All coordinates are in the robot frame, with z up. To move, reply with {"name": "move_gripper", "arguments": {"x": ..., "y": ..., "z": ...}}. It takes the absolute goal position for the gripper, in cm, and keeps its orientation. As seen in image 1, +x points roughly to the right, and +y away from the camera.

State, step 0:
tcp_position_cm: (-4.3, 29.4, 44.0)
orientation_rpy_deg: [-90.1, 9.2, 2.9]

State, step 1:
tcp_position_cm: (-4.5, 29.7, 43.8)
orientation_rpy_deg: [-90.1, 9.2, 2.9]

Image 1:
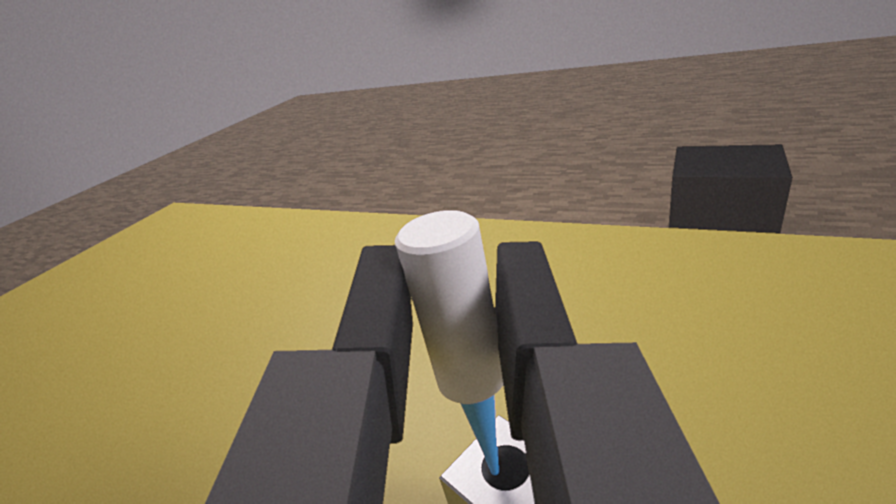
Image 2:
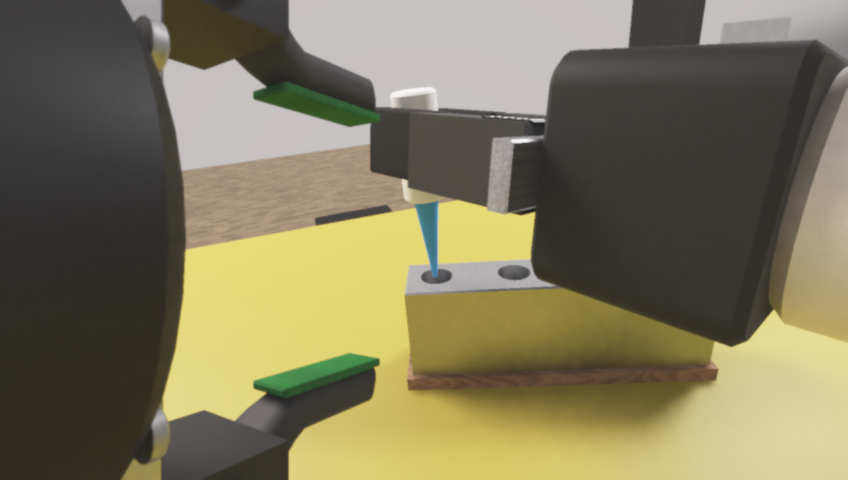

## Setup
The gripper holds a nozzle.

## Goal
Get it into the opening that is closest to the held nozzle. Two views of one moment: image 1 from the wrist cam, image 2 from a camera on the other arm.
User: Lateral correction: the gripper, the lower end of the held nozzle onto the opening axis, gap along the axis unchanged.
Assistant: {"name": "move_gripper", "arguments": {"x": -4.2, "y": 30.0, "z": 43.8}}
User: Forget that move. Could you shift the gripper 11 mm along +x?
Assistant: {"name": "move_gripper", "arguments": {"x": -3.4, "y": 29.7, "z": 43.8}}
